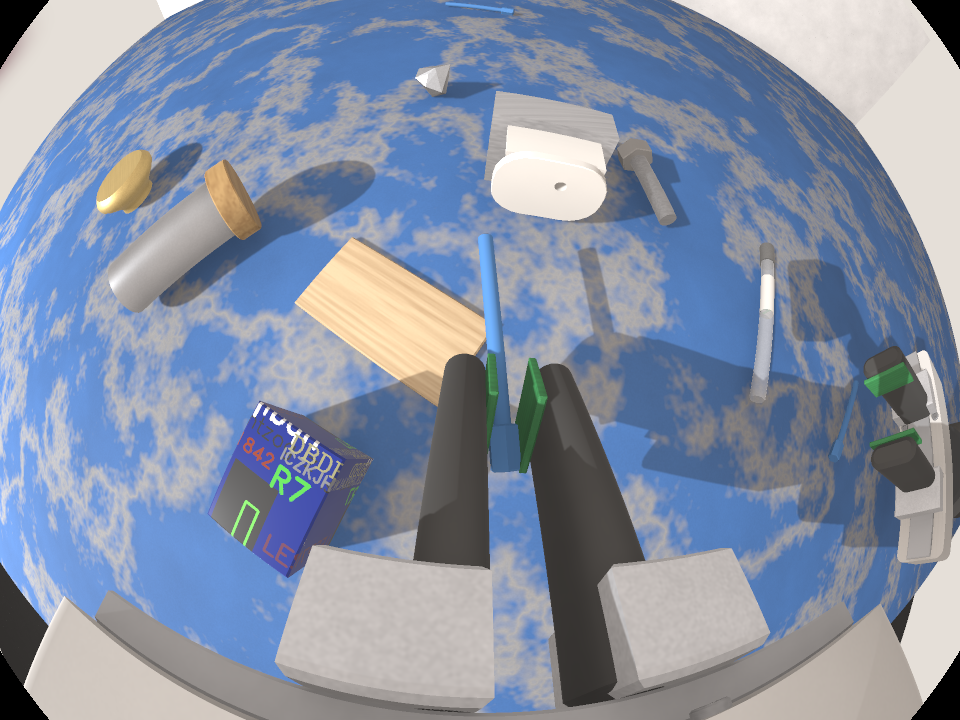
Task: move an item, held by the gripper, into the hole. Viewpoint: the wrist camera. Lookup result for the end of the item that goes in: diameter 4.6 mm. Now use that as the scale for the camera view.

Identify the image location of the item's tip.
(485, 236)
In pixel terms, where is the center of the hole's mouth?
(560, 186)
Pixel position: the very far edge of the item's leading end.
(485, 240)
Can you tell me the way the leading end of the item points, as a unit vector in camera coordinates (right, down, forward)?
[-0.07, -0.96, 0.26]
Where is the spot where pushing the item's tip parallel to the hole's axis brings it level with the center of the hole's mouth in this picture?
(492, 163)
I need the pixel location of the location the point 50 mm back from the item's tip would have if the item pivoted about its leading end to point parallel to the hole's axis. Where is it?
(469, 401)
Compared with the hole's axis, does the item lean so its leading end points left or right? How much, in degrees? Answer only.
Left, 9°
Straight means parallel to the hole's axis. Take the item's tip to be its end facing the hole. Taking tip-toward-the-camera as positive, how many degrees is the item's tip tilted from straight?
2 degrees
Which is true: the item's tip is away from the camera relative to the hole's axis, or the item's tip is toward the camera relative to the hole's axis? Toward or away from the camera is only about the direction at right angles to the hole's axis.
Toward
